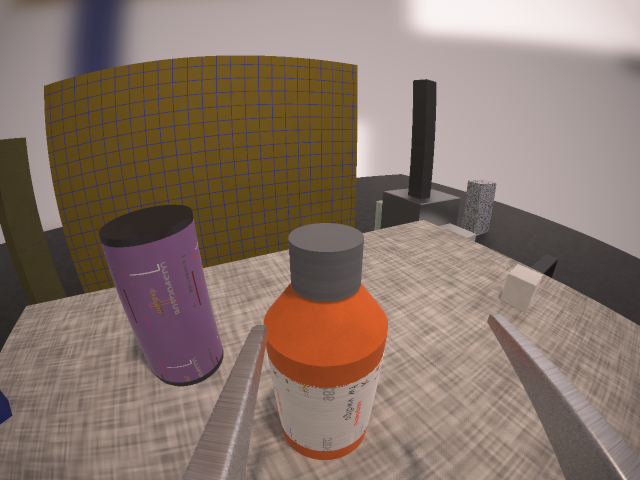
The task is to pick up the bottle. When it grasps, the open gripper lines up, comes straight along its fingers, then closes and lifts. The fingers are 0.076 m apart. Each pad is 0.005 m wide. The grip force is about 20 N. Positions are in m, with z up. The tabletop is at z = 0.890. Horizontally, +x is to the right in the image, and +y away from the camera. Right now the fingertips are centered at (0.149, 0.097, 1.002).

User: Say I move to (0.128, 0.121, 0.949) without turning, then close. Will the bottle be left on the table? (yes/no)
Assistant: no
